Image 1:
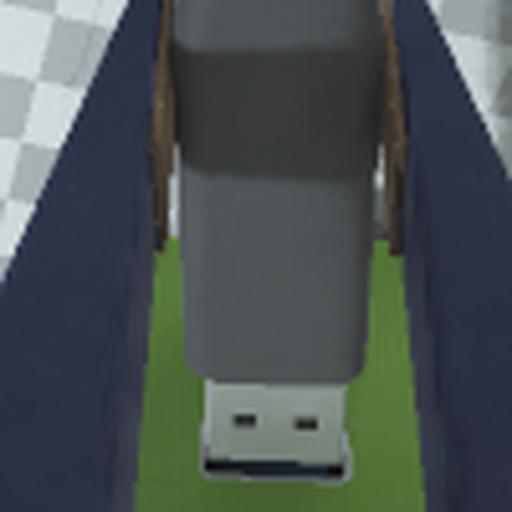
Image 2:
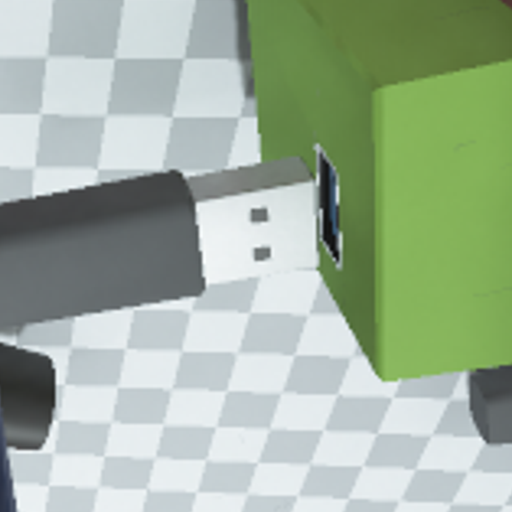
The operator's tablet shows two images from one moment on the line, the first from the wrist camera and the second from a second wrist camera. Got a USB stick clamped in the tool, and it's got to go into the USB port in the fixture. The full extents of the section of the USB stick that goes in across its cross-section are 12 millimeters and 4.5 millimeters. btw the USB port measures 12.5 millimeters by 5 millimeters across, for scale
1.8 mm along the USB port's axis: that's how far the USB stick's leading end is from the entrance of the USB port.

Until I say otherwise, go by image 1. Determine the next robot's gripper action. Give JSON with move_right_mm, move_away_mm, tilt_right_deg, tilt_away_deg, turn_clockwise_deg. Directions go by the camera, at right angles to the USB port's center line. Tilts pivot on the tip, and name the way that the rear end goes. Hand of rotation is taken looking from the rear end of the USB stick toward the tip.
{"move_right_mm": 0.0, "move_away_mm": 0.2, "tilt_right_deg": 0, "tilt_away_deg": 0, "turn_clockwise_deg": 0}
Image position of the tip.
[274, 440]
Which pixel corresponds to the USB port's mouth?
[274, 450]
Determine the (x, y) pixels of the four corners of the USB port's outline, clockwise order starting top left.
[206, 424], [343, 428], [345, 478], [203, 473]
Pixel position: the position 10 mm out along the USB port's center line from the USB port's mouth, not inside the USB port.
[274, 379]
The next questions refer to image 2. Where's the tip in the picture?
[310, 211]
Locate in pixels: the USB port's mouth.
[328, 206]
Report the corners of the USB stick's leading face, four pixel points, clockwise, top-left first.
[300, 153], [316, 178], [320, 267], [305, 240]
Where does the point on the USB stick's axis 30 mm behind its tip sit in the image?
[27, 262]
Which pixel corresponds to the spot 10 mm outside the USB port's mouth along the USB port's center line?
[229, 225]
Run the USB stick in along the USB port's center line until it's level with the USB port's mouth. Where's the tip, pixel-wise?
[329, 207]
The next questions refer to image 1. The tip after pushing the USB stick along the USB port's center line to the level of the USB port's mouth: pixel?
[274, 453]
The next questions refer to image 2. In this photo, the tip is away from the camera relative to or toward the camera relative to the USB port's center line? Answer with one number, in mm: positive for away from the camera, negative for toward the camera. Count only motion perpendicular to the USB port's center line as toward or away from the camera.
-0.2
